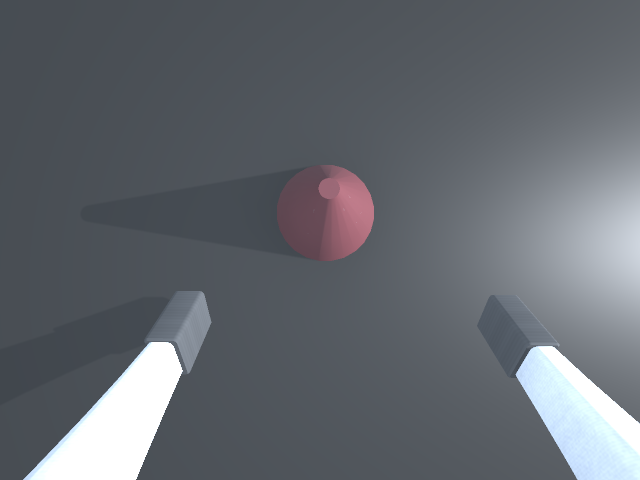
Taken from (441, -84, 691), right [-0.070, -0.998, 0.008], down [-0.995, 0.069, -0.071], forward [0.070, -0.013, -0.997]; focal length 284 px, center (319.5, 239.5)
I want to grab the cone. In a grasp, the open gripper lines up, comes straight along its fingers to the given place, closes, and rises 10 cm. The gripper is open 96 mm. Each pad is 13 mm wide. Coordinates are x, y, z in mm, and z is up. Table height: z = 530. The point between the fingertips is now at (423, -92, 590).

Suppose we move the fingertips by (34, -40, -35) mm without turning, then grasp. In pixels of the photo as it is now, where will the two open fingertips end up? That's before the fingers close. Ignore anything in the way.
(317, 217) and (515, 220)

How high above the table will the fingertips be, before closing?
25 mm

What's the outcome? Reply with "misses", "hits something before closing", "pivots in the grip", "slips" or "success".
hits something before closing

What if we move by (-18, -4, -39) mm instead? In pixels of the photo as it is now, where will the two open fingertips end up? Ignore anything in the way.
(250, 330) and (448, 332)

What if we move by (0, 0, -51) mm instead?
(246, 291) and (427, 293)
